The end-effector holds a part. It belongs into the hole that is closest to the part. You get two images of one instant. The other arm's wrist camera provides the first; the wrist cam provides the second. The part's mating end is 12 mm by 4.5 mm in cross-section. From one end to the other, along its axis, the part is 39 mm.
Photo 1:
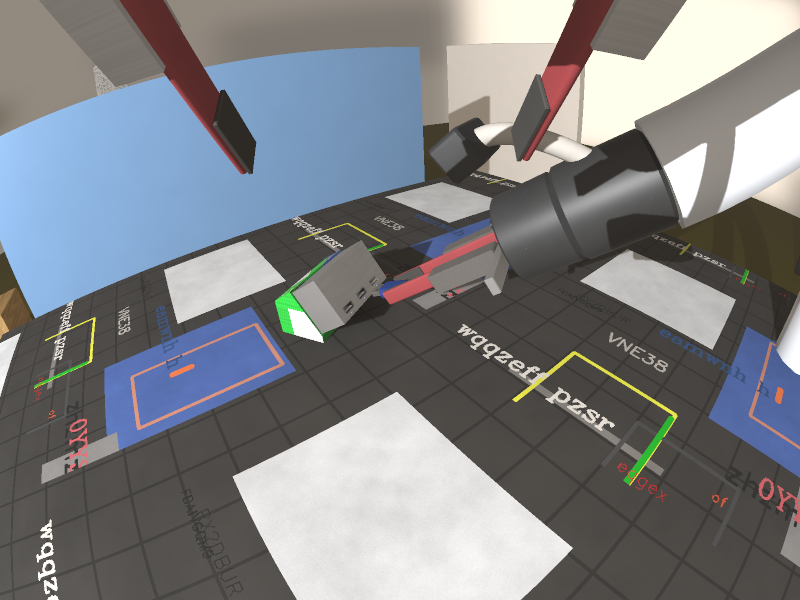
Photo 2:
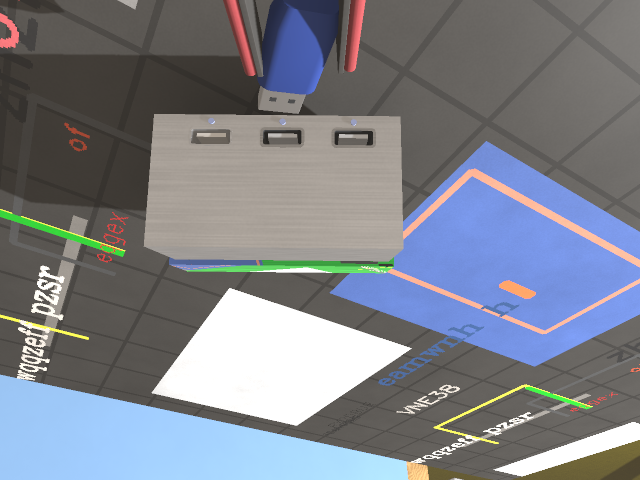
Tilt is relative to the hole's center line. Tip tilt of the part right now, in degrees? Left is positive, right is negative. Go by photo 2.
+17°
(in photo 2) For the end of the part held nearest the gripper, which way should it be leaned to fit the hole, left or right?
left
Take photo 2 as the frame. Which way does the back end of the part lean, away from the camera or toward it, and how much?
Away from the camera, 7 degrees.
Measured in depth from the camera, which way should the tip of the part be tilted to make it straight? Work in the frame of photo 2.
Away from the camera
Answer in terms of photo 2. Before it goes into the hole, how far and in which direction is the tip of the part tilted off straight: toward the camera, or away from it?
7° toward the camera
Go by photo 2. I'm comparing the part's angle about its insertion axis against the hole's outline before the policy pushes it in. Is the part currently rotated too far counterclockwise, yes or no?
Yes.
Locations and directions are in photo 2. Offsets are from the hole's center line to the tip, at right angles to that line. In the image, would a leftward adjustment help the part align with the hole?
Yes
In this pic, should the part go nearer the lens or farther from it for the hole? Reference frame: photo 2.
Nearer
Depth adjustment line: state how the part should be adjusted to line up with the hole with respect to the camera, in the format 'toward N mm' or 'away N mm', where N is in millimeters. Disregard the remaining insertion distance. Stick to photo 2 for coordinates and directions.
toward 3.0 mm
